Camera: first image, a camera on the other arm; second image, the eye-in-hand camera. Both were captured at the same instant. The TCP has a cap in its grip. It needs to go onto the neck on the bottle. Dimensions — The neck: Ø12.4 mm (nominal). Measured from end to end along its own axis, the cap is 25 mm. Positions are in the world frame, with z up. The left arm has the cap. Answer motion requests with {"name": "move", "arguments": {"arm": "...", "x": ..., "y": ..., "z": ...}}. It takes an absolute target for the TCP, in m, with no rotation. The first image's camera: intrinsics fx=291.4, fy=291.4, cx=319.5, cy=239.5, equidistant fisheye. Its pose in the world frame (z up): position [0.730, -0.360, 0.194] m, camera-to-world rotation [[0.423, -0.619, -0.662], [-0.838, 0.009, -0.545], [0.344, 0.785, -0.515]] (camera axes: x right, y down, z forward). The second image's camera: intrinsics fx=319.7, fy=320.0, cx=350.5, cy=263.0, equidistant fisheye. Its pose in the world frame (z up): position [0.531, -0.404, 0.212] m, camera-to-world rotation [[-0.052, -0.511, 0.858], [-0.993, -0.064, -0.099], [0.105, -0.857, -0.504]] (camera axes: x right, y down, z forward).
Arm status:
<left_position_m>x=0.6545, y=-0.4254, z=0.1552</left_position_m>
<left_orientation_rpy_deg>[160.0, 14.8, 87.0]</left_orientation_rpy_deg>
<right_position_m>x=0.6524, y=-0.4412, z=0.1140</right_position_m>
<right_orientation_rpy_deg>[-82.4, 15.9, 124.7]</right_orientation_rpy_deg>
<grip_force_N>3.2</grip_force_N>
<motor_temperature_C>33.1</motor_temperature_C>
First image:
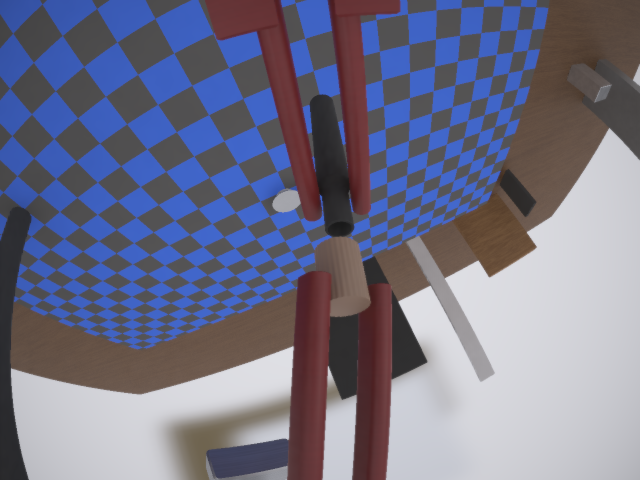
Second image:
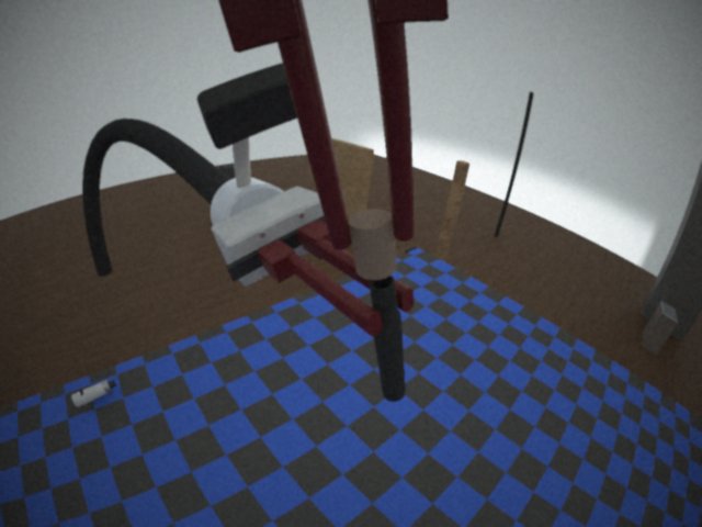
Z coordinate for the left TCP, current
0.1552 m
